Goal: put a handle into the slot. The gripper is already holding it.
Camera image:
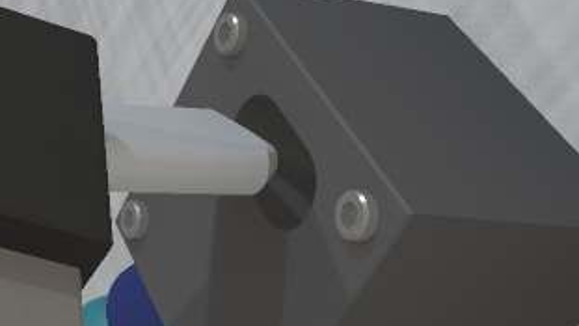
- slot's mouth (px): (271, 160)
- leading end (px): (253, 152)
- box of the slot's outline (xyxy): [231, 93, 316, 230]
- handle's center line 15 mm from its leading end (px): (156, 147)
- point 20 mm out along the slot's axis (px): (132, 146)
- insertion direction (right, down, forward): [0.91, 0.10, 0.40]
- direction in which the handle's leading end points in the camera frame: [0.88, 0.05, 0.47]
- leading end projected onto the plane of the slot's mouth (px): (257, 152)
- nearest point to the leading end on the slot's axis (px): (267, 160)
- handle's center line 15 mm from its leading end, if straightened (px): (152, 141)
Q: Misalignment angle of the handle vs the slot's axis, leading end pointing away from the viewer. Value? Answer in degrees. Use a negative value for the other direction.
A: 4
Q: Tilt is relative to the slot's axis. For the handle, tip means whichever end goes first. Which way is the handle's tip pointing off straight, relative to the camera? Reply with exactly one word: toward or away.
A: away
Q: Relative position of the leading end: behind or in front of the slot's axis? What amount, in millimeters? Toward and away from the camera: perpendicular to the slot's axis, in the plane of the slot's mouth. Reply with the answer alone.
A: behind, 3.0 mm
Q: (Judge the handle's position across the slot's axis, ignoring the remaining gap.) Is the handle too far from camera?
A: Yes
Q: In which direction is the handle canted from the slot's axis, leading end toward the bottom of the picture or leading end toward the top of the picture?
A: up
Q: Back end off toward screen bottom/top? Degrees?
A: Toward screen bottom, 3°
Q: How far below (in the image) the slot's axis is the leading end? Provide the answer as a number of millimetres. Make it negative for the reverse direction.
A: -0.8
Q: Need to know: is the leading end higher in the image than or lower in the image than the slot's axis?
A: higher
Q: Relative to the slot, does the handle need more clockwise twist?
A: Yes.
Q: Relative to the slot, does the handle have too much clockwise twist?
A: No.
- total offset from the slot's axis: 3.2 mm
